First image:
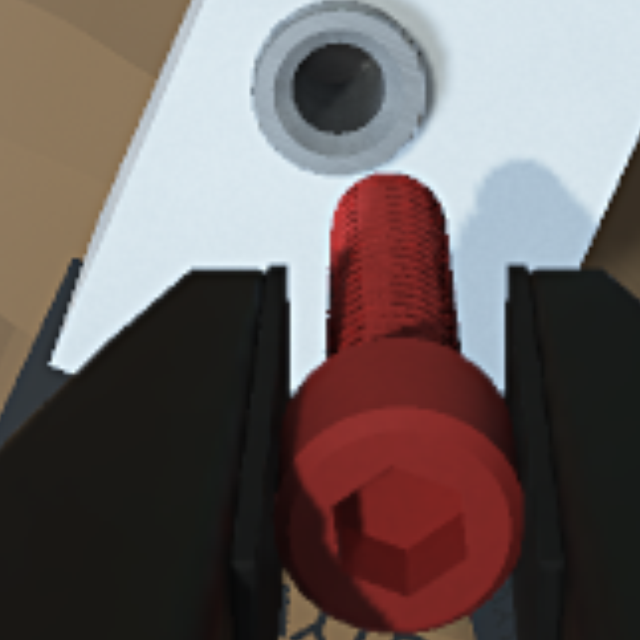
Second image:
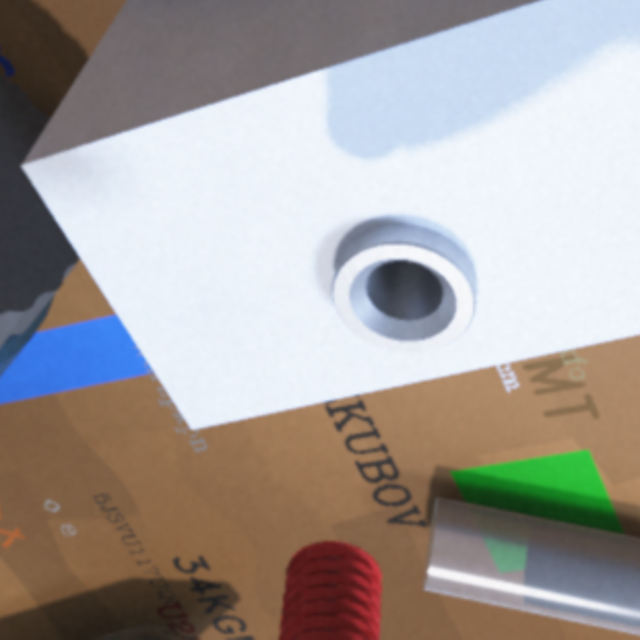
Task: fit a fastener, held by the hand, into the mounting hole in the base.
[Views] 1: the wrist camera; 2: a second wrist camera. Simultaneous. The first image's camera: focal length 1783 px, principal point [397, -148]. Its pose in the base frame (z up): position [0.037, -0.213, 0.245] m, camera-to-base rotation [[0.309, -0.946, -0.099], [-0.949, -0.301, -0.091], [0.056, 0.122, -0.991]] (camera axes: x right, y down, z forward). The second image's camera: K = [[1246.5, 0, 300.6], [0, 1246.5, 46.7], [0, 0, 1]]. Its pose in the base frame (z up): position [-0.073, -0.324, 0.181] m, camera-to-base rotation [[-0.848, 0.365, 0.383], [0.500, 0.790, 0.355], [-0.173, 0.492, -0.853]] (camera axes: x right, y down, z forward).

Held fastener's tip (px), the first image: [388, 223]
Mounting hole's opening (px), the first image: [339, 93]
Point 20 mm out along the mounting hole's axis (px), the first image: [343, 145]
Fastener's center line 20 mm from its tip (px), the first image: [392, 334]
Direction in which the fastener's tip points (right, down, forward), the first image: [-0.02, -0.21, 0.98]
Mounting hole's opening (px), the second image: [402, 300]
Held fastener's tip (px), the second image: [334, 572]
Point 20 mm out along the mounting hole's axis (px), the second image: [385, 412]
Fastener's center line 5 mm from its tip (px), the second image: [331, 614]
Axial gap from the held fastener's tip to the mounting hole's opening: 44.2 mm
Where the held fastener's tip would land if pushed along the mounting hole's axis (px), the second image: [384, 286]
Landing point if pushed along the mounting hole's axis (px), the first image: [368, 91]
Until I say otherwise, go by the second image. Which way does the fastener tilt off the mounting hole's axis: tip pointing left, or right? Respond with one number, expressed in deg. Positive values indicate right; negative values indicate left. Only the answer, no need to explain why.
-5
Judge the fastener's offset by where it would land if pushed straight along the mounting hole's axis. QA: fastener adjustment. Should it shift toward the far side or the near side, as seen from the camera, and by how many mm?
Far side, 1.8 mm
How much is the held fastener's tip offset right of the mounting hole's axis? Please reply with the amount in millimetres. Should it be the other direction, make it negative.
-2.6
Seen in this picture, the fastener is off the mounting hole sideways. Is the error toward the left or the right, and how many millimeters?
Toward the left, 2.6 mm
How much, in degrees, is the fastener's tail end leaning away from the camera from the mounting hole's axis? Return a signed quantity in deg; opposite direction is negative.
-3
